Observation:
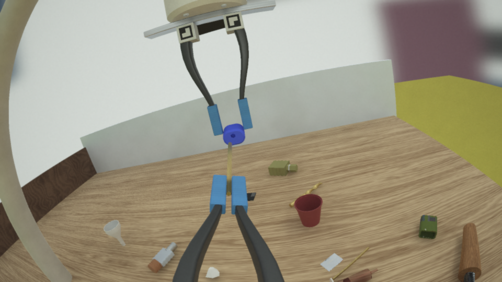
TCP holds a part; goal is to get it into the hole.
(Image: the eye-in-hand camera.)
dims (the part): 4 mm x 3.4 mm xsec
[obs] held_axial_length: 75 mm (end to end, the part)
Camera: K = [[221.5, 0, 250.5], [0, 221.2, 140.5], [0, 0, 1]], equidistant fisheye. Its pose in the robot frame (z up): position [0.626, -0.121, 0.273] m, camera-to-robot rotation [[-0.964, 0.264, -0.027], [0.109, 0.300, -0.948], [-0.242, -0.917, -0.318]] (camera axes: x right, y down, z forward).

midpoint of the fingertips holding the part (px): (229, 180)

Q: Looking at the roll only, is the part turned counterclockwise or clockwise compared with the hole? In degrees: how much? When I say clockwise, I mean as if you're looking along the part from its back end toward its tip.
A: Can't tell exactly from this view: probably between 28 degrees clockwise and 34 degrees counterclockwise. I'd look again from closer, or from another side.

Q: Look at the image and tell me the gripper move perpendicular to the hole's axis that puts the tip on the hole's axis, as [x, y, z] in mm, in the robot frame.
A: [-3.6, 0.5, 2.5]
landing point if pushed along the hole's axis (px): (230, 138)

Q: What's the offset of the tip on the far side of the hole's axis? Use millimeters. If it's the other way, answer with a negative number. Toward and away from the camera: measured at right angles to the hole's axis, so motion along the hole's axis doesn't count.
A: 3.4
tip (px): (230, 143)

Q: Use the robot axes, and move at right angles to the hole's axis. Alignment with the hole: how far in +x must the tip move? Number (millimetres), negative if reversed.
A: -3.6
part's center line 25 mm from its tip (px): (229, 156)

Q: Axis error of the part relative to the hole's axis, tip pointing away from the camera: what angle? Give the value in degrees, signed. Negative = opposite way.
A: 0
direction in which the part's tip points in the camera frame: [-0.07, -0.42, 0.91]

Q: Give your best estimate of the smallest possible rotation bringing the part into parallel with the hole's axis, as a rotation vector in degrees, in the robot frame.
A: [0, 0, 0]
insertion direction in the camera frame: [-0.07, -0.42, 0.91]
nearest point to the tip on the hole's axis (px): (233, 140)
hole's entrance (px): (233, 135)
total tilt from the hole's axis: 0 degrees
